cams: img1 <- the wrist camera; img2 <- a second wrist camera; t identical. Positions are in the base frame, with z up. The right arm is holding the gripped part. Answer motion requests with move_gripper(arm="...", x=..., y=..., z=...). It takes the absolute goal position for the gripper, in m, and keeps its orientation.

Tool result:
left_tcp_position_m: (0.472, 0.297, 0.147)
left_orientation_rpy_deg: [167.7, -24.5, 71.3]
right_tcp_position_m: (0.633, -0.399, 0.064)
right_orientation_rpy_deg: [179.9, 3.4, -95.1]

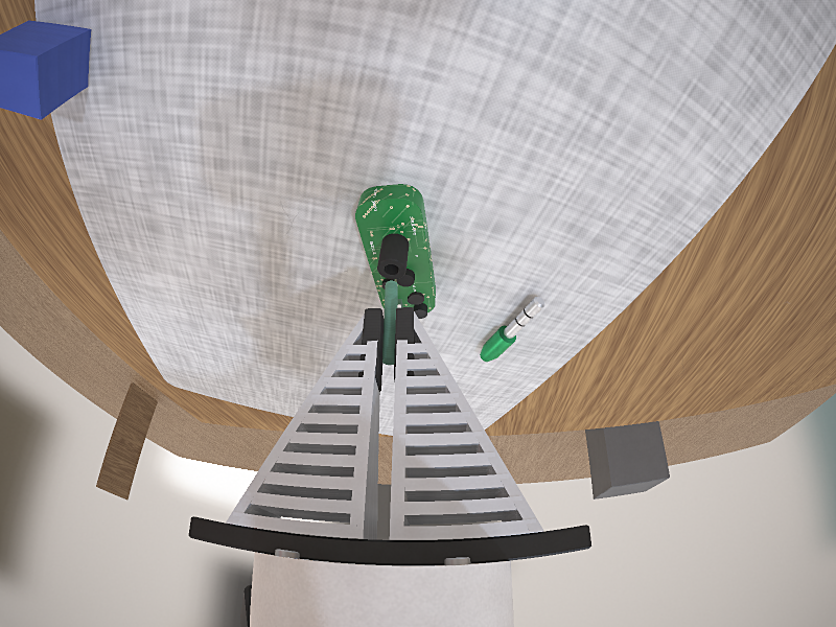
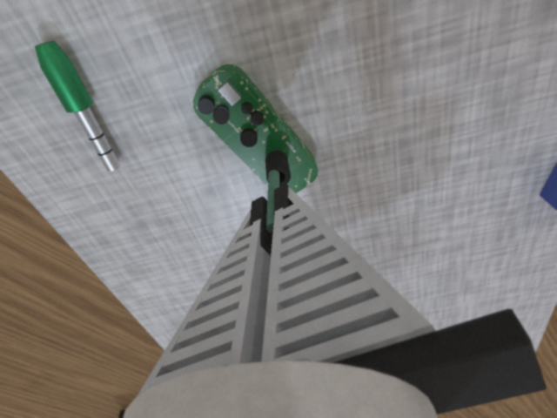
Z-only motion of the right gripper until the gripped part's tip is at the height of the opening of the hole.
move_gripper(arm="right", x=0.633, y=-0.399, z=0.061)

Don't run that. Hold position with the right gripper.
move_gripper(arm="right", x=0.633, y=-0.399, z=0.064)
